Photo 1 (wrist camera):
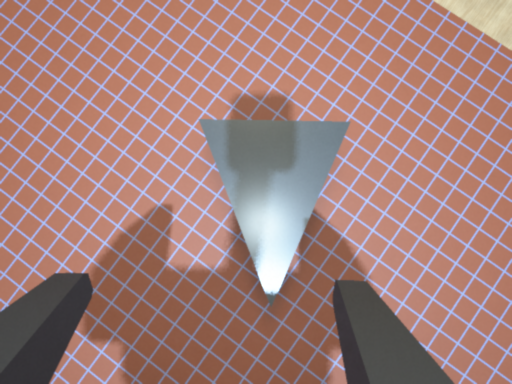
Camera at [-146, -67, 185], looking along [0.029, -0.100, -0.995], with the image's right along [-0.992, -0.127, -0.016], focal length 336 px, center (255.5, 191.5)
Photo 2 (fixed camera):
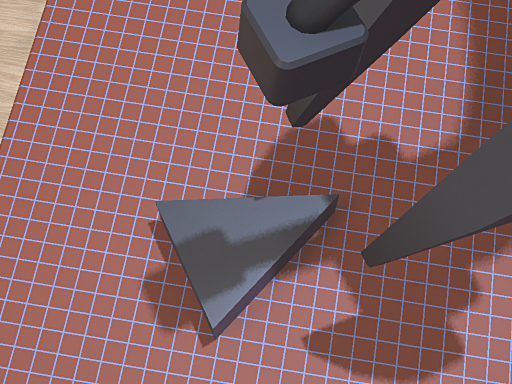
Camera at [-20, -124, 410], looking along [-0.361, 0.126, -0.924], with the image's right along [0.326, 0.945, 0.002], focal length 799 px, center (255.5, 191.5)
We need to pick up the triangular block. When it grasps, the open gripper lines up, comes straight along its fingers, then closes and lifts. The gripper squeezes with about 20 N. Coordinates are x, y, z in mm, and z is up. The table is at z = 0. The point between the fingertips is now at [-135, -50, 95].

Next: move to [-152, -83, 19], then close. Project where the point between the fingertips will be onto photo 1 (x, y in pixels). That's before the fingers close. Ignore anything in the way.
[279, 194]

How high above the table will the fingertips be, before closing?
19 mm

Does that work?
Yes.

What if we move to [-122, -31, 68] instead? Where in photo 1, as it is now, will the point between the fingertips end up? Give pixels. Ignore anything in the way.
[177, 321]
